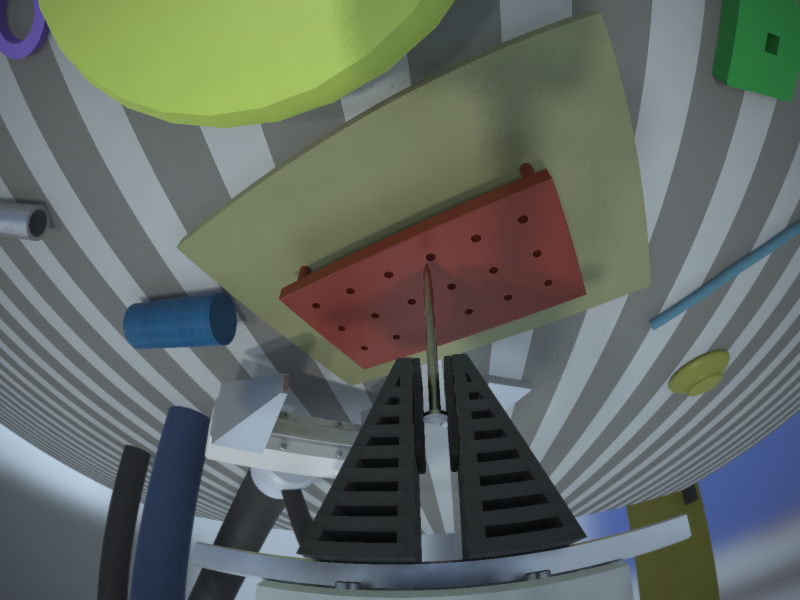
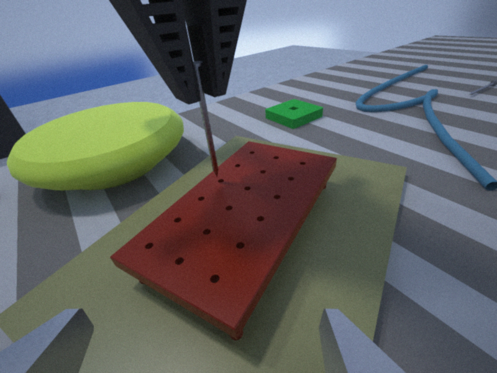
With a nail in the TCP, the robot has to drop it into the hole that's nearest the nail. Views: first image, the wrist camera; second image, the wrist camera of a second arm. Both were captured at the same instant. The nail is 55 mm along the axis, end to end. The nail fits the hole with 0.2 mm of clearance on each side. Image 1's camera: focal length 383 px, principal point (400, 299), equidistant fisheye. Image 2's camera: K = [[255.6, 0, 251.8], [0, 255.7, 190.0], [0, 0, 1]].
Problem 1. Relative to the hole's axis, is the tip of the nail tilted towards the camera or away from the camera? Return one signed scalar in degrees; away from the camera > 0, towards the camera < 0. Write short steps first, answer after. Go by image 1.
Tip at (426, 263)
50 mm back along its center line: (434, 401)
If it were straight, that would be at (434, 401)
The difference has a component of 0.0 px away from the camera
At about 1.75 px/mm, that's 0.0 / 1.75 = 0.0 mm
Its rear end leans asin(0.0 / 50) = 0° that way
Final answer: 0
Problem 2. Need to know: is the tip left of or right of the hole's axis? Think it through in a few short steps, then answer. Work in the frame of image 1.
Tip at (426, 263), hole at (430, 257)
Gap along the axis ≈ 3.3 mm
Pushed straight in, it lands at (426, 257)
Its miss has a component of 4.8 px left
Scale that way ≈ 2.96 px/mm
Offset = 4.8 / 2.96 = 1.6 mm
Final answer: Left
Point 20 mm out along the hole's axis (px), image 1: (434, 301)
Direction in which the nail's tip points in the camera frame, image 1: [0.00, -0.75, 0.66]
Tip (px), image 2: (217, 176)
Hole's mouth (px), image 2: (220, 180)
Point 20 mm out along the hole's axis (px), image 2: (214, 147)
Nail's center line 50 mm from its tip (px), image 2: (197, 75)
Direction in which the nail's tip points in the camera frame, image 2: [0.08, 0.80, 0.60]
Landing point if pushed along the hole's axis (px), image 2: (218, 181)
